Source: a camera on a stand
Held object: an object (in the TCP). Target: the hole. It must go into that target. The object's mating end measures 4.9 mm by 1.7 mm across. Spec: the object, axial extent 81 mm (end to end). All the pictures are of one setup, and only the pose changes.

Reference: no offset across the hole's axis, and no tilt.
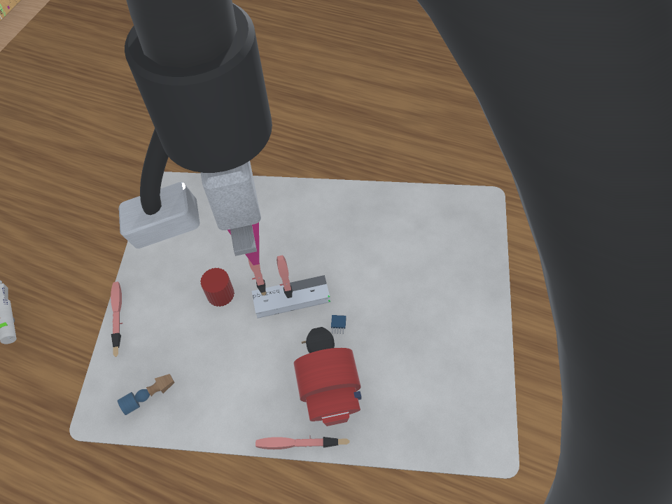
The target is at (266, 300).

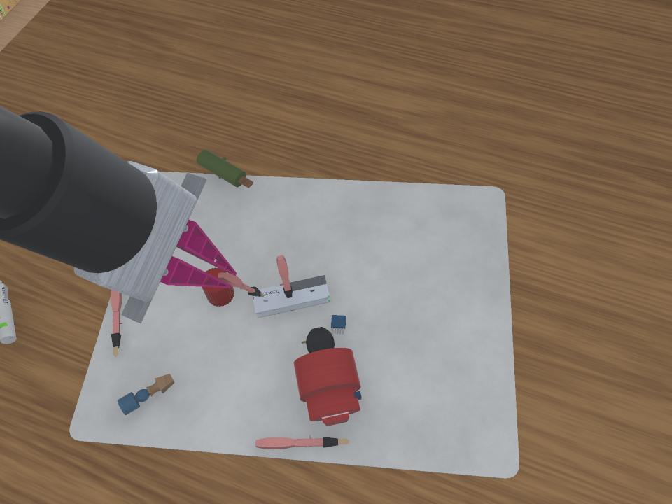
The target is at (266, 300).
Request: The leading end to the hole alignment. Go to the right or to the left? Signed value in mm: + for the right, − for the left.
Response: 1.5

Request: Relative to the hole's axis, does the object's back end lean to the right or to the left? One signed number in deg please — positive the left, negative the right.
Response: 20

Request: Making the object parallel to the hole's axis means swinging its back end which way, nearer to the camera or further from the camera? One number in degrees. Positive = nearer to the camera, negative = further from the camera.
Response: -8

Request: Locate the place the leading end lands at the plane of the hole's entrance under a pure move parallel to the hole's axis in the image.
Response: (264, 301)

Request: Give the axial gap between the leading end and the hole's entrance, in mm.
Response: 9.9

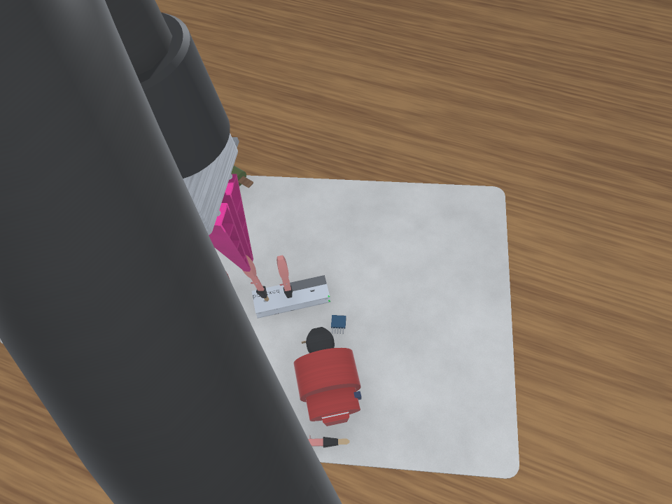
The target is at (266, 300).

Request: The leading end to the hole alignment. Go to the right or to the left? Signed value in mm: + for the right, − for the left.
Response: -1.2

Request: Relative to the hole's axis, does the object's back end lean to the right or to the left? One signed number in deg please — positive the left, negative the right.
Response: 7

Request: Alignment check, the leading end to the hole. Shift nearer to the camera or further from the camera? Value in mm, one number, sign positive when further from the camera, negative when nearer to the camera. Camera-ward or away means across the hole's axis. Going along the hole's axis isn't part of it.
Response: 1.4

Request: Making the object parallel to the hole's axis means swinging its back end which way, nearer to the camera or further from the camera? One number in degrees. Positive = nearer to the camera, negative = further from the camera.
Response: 4

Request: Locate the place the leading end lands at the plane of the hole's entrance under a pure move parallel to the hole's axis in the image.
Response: (267, 301)

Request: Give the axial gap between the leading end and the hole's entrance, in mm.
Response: 1.9

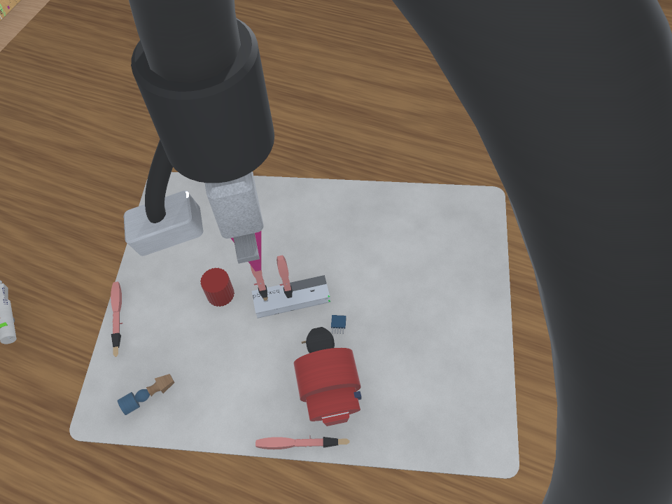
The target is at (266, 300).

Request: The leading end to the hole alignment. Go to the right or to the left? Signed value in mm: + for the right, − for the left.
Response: -0.1

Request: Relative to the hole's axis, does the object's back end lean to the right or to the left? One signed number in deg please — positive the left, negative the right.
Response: 0

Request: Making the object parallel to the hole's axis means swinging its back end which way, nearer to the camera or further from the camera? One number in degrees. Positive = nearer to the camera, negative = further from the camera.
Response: 0

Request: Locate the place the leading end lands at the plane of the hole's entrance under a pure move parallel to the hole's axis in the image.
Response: (266, 300)

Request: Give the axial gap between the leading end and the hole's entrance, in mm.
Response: 1.3

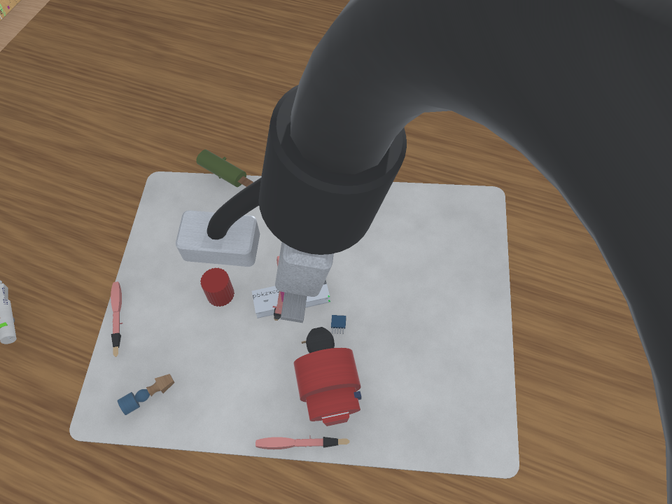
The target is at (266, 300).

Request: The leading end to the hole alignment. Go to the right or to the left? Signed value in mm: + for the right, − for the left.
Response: -3.7

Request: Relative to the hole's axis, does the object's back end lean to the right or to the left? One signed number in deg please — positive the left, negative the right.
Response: -11

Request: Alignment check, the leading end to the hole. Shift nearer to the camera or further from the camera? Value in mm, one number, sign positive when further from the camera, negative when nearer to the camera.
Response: 26.6

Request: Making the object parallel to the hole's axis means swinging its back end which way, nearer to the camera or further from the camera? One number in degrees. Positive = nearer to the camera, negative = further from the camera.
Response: -11

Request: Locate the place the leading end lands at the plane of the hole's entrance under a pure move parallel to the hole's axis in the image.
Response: (276, 323)

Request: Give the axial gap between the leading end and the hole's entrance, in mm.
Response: 7.1

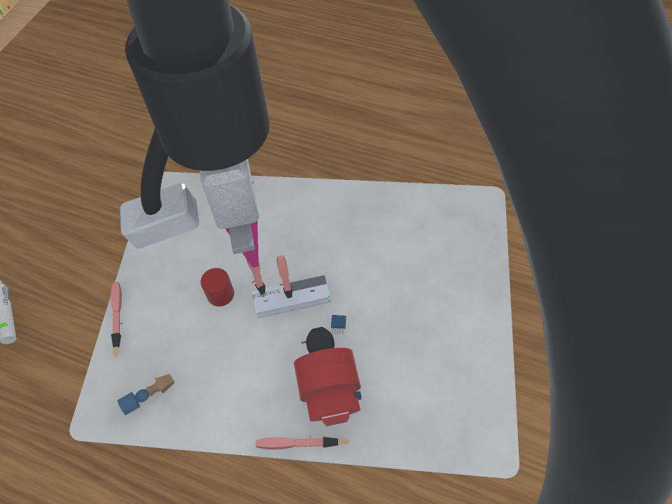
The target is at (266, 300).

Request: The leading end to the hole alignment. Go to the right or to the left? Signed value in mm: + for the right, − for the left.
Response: 1.1

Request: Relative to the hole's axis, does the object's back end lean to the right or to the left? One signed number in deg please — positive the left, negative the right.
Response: 0

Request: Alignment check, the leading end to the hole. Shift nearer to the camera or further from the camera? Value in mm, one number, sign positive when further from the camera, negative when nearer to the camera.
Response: -2.3

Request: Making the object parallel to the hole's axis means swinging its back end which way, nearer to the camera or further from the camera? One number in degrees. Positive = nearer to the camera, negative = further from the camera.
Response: 0

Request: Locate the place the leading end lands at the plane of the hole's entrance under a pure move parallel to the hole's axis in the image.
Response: (264, 299)

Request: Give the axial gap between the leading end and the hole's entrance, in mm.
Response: 5.1

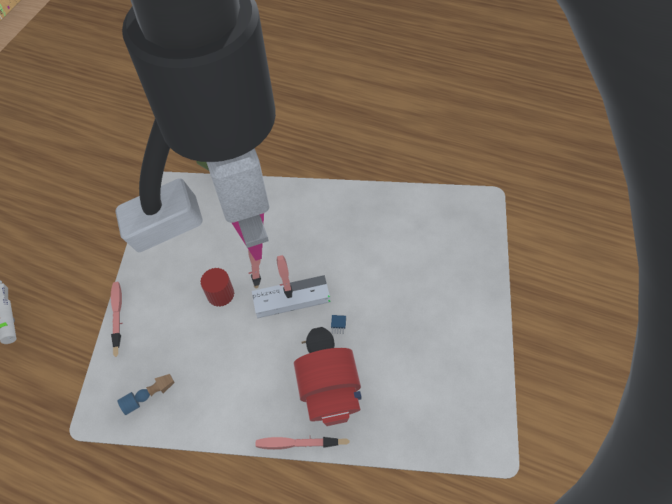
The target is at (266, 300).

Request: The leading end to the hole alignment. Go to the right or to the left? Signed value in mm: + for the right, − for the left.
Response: 4.8

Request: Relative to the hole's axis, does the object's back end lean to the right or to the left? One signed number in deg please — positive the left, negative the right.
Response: -6

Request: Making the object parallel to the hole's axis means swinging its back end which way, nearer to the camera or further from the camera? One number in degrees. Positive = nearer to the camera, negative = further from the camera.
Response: -5

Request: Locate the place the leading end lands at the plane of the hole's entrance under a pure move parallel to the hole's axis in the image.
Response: (261, 301)

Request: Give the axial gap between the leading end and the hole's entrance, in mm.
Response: 28.2

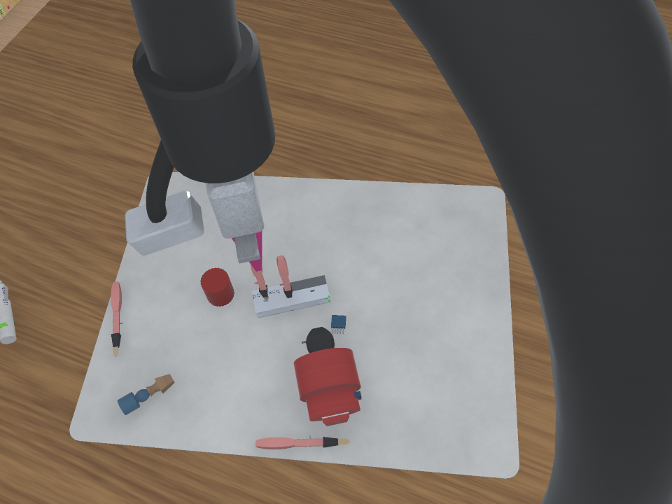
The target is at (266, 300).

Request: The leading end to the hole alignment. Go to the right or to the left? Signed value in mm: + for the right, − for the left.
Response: -0.8

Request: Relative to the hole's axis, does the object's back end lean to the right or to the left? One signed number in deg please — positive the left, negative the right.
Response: 0

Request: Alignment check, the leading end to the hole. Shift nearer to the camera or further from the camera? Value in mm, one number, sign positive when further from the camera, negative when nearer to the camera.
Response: -0.9

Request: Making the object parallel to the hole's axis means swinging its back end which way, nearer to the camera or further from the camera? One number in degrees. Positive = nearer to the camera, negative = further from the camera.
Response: 0

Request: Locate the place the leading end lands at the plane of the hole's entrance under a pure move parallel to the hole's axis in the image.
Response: (266, 299)

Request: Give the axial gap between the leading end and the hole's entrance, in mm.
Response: 0.2
